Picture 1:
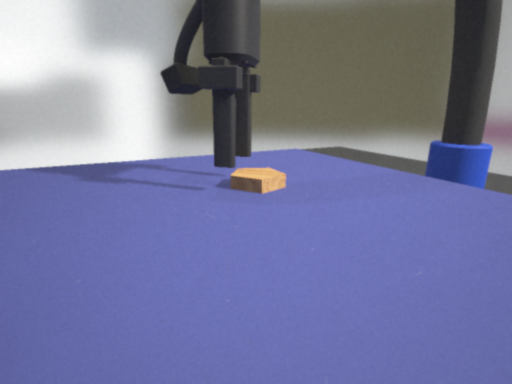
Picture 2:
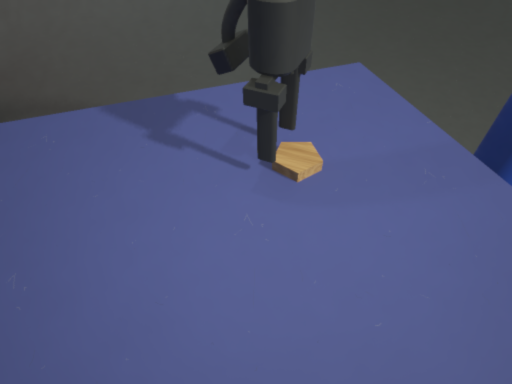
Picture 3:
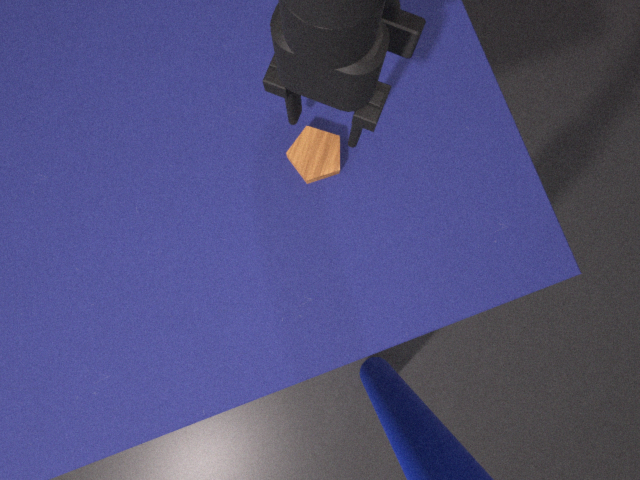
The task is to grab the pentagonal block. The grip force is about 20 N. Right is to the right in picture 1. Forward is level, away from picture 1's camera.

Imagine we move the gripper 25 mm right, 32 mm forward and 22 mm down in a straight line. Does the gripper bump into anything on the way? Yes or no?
Yes
